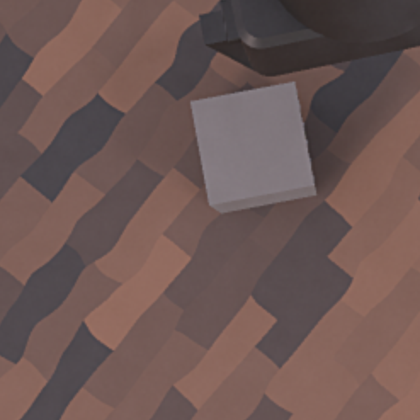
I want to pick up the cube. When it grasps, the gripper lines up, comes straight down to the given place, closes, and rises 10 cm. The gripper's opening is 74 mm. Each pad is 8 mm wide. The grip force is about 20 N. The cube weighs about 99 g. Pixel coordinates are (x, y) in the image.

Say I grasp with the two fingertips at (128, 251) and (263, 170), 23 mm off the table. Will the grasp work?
No
